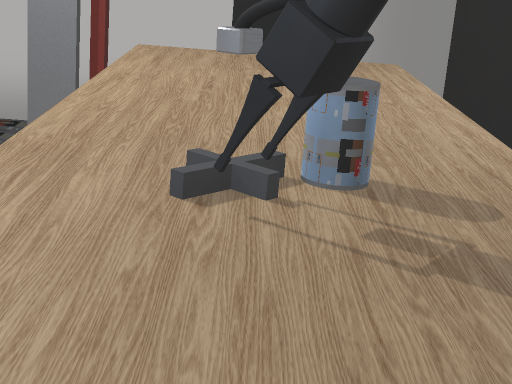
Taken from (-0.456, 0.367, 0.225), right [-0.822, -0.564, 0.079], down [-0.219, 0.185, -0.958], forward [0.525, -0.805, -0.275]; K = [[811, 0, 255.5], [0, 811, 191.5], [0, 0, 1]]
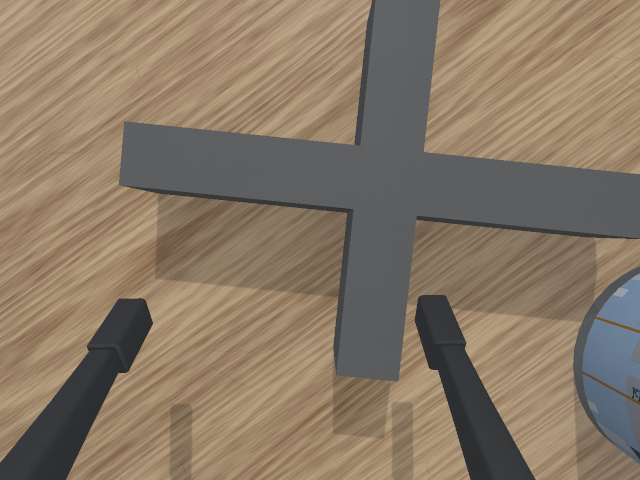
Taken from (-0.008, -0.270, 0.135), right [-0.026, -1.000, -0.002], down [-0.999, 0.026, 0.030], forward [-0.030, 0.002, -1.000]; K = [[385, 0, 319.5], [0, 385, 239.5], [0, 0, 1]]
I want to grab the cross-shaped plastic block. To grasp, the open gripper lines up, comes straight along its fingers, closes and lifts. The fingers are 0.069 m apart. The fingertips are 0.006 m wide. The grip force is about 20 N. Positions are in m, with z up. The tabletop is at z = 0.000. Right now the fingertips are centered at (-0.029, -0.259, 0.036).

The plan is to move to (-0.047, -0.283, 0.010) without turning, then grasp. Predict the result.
It's held firmly, and lifts cleanly.
